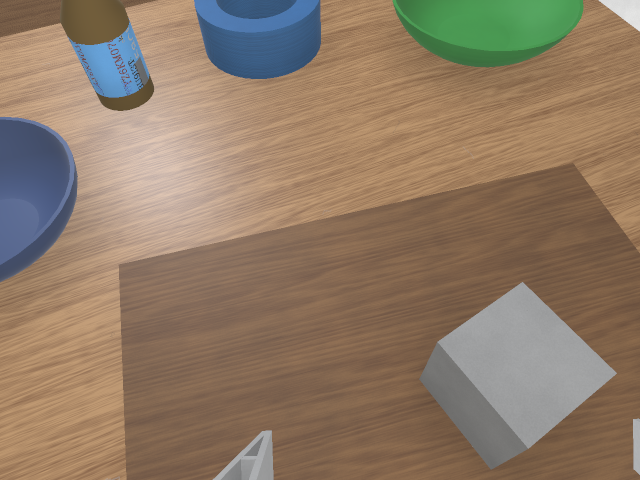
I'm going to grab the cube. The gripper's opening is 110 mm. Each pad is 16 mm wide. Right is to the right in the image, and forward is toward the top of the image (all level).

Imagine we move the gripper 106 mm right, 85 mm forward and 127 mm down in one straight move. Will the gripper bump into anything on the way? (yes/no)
yes

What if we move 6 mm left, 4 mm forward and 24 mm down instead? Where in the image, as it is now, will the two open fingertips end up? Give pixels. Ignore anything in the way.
(262, 456) and (575, 446)

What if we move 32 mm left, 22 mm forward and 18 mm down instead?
(192, 400) and (496, 390)

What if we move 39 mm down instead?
(283, 474) and (578, 465)
